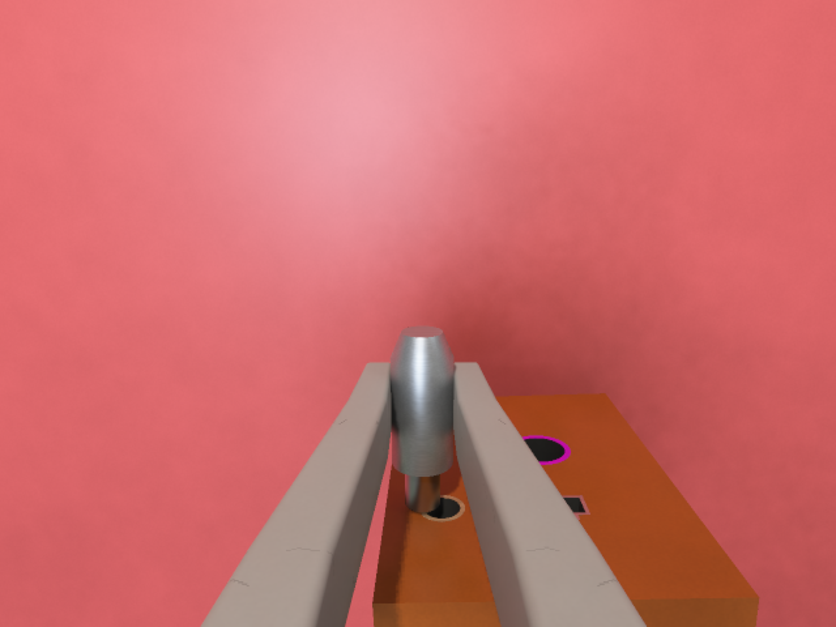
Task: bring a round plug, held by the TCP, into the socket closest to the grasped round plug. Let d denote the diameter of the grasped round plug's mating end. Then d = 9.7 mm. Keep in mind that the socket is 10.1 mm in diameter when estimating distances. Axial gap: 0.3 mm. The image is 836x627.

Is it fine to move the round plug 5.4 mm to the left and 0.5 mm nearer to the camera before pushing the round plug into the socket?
No. That move goes the wrong way. Swing the round plug's back end 2.1° to the left, pivoting on its tip. Move the round plug 5.4 mm to the right and 0.5 mm nearer to the camera. Then push it straight in.
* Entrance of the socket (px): (442, 508)
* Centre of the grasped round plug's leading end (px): (422, 506)
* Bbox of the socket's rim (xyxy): [424, 497, 460, 518]
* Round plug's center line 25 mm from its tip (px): (422, 423)
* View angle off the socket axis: 57.1°
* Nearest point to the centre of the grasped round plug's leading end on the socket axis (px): (442, 507)
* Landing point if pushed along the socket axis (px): (422, 507)
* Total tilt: 2.1°
